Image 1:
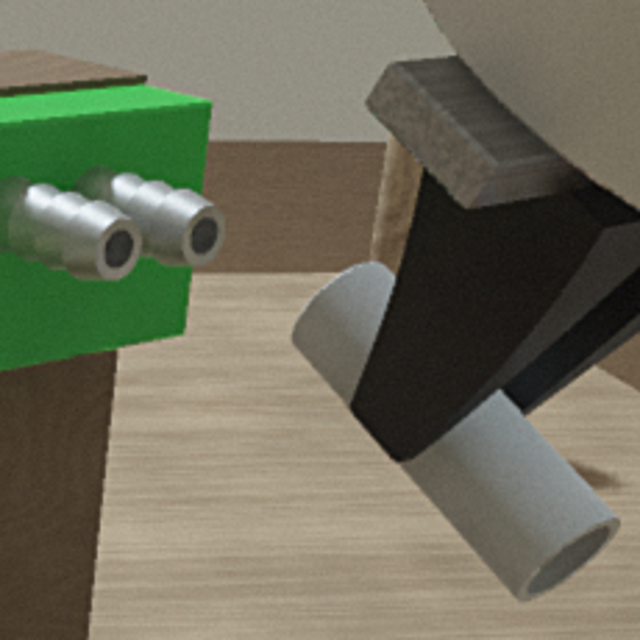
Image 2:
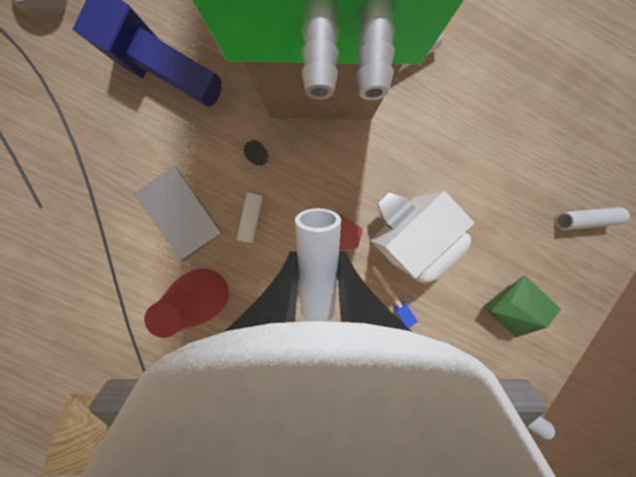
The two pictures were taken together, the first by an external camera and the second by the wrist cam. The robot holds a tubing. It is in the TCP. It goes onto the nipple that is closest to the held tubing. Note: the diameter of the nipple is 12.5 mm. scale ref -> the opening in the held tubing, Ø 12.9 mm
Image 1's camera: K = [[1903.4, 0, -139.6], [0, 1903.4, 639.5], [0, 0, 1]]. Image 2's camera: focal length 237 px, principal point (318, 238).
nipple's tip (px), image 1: (118, 249)
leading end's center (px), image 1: (337, 304)
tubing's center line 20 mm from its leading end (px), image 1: (429, 406)
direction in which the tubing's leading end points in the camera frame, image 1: [-0.51, -0.75, 0.41]
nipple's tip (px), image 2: (319, 92)
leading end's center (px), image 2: (318, 218)
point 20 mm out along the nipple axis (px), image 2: (318, 151)
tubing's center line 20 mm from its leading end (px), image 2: (318, 262)
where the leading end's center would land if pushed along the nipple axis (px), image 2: (319, 88)
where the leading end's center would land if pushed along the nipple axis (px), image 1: (120, 235)
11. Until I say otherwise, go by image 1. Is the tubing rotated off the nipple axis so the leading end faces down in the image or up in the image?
up
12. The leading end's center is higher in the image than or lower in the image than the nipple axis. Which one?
higher
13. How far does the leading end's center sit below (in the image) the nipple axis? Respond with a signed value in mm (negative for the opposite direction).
-2.0
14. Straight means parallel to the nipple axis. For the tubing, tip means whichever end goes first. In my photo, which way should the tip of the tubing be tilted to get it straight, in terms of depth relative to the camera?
Away from the camera
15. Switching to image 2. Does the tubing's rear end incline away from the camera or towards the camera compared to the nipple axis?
away
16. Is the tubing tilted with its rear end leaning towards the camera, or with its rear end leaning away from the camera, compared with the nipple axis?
away
